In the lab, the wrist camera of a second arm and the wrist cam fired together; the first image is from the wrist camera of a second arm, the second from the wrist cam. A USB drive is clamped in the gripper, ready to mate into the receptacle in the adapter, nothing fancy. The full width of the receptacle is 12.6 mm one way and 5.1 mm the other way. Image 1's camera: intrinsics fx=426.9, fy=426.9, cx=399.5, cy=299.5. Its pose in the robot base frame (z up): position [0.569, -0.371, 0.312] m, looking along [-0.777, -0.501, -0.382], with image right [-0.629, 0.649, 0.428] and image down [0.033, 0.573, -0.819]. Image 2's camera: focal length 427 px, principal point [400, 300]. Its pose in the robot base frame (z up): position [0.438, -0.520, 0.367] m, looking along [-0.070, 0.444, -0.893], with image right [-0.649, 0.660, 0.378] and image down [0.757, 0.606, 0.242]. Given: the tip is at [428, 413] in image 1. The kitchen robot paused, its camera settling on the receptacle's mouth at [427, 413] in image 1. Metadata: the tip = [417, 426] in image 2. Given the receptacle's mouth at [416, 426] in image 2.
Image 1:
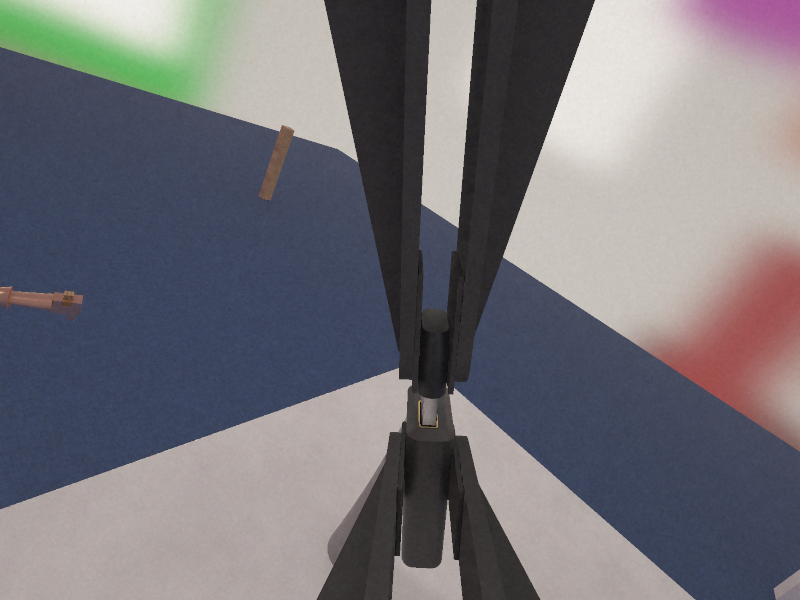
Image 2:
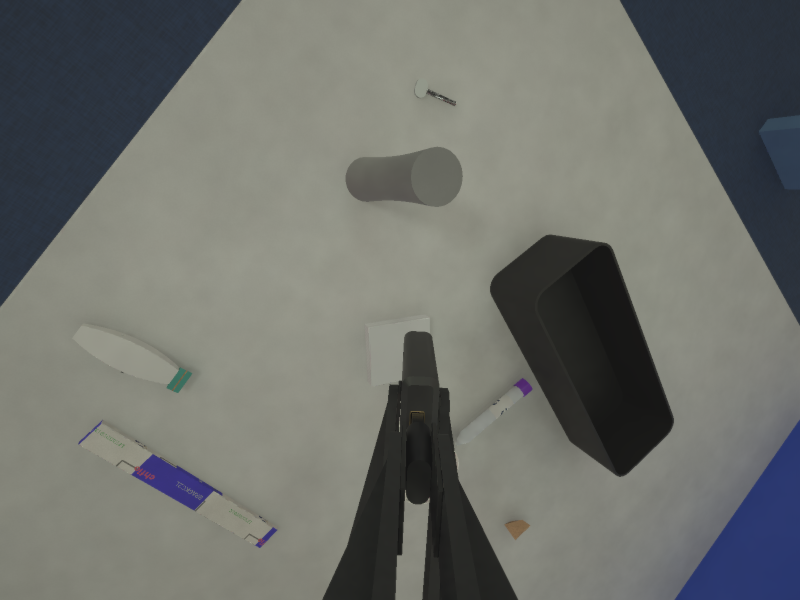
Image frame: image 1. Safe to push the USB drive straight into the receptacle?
Yes. It's lined up and straight, so push it straight in.

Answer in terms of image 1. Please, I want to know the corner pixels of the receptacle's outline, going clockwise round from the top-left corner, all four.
[419, 401], [434, 401], [436, 427], [420, 426]

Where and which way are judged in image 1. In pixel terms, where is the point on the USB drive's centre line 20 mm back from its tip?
[432, 359]

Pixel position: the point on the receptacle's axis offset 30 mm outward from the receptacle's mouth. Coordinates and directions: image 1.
[433, 330]

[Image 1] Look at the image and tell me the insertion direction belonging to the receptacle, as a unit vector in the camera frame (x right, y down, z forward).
[-0.03, 0.92, 0.40]

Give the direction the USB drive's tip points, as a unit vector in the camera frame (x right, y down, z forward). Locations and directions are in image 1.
[-0.03, 0.92, 0.40]

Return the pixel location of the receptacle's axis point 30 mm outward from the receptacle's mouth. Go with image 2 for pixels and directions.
[417, 475]

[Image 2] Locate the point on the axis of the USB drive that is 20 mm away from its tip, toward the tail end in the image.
[417, 457]

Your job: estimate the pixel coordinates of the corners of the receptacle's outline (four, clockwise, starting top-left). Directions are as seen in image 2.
[410, 411], [424, 412], [422, 441], [409, 440]

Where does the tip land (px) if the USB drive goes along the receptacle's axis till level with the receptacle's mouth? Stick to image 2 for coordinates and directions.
[417, 426]

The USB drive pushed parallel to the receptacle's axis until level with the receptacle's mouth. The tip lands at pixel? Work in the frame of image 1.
[428, 413]
